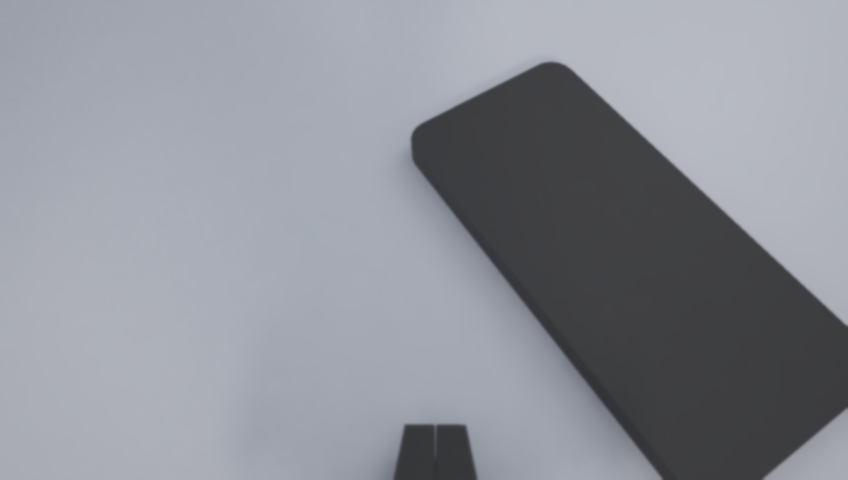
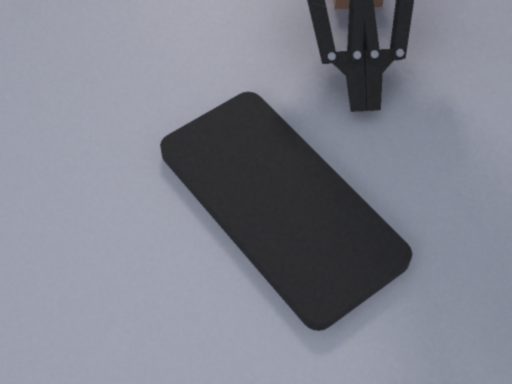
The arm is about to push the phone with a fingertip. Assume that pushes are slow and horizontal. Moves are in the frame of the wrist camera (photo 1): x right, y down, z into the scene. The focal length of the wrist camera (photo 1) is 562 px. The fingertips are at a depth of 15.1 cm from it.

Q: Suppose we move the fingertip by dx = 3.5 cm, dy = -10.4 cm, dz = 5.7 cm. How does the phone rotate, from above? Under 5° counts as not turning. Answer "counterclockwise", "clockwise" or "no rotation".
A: clockwise
